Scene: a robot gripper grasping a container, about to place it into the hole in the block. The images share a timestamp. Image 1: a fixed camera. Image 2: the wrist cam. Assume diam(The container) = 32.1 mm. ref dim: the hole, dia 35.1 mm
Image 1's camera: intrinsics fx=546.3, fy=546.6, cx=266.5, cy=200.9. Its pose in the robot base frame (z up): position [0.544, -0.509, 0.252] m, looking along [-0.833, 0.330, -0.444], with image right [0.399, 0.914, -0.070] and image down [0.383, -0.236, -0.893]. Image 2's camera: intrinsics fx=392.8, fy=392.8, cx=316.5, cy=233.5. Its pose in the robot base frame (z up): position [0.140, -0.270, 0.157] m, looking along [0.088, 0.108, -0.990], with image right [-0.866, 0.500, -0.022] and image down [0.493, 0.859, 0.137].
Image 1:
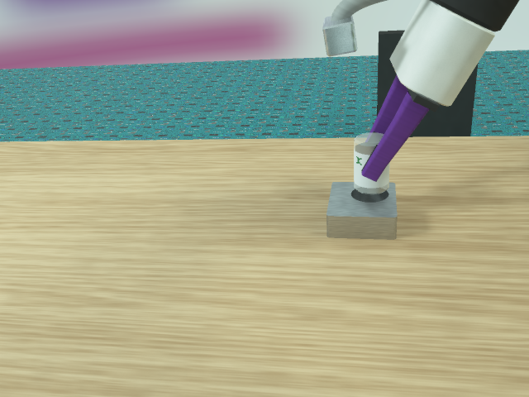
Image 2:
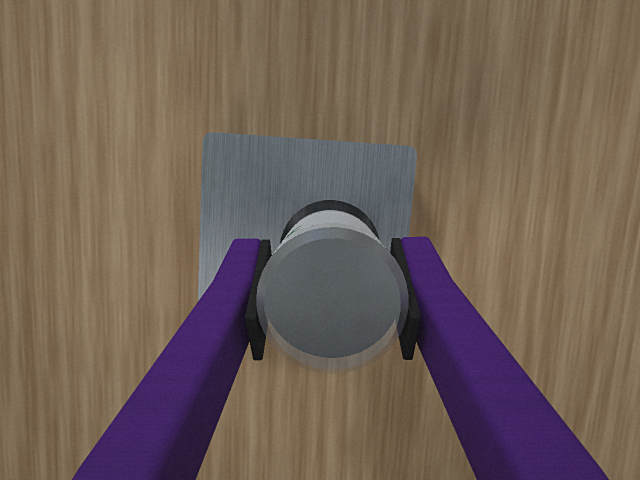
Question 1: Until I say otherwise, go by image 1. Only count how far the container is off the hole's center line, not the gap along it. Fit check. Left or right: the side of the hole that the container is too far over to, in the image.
Right
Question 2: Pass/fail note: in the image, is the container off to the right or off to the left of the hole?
Off to the right
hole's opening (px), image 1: [369, 194]
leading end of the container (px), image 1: [371, 188]
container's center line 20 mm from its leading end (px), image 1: [371, 168]
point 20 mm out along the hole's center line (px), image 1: [370, 174]
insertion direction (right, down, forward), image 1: [0.07, 0.89, 0.44]
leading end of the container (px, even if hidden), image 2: [330, 257]
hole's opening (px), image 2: [329, 250]
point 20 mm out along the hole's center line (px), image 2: [330, 262]
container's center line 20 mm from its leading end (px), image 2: [330, 271]
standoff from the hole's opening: 6.2 mm
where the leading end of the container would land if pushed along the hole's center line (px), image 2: [330, 254]
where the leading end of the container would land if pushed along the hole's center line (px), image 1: [371, 193]
